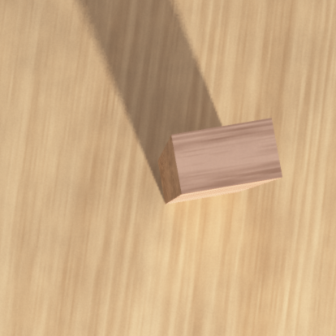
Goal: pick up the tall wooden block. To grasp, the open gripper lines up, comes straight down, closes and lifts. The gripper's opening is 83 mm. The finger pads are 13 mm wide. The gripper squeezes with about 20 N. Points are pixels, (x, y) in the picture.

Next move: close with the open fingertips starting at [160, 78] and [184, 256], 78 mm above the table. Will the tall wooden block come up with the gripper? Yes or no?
Yes
